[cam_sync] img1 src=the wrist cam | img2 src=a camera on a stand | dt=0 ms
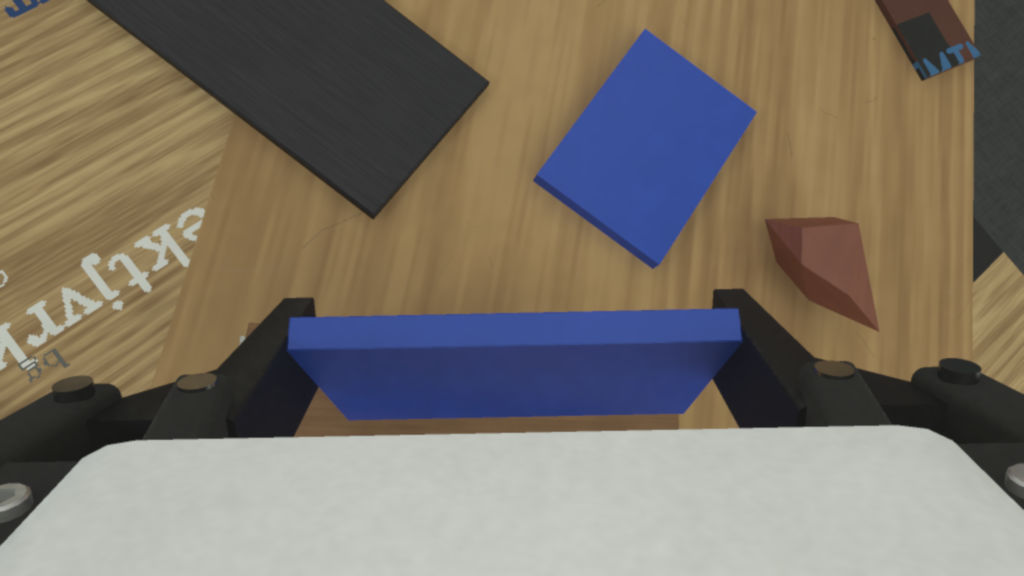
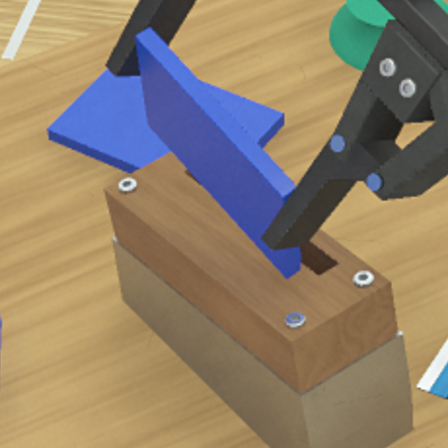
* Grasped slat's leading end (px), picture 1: (515, 404)
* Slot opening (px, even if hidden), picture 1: (492, 461)
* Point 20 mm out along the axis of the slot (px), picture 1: (527, 456)
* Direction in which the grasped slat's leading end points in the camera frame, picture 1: [0.01, 0.38, 0.93]
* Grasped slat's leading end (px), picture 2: (223, 196)
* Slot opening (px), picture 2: (259, 216)
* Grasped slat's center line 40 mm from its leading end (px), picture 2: (216, 122)
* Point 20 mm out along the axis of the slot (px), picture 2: (248, 162)
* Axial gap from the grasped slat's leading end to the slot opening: 14 mm
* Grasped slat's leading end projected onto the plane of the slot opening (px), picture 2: (230, 232)
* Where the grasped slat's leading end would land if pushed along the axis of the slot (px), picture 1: (493, 411)

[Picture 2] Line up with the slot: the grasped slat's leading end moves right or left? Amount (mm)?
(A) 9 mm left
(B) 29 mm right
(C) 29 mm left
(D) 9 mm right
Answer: D

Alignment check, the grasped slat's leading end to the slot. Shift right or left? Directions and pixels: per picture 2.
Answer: Right

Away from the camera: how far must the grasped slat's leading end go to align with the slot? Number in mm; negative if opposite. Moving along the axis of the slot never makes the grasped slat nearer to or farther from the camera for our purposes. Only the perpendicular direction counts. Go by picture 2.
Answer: 5

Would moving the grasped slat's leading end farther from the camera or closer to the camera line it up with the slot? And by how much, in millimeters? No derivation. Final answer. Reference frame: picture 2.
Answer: Farther, 5 mm

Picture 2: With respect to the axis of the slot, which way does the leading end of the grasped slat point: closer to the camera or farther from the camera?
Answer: Farther

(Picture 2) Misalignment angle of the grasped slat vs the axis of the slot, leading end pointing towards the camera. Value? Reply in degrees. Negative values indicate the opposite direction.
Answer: -22

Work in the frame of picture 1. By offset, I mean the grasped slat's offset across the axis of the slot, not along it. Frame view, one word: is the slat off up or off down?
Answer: up

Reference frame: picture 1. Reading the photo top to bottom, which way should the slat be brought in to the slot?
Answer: Toward the bottom
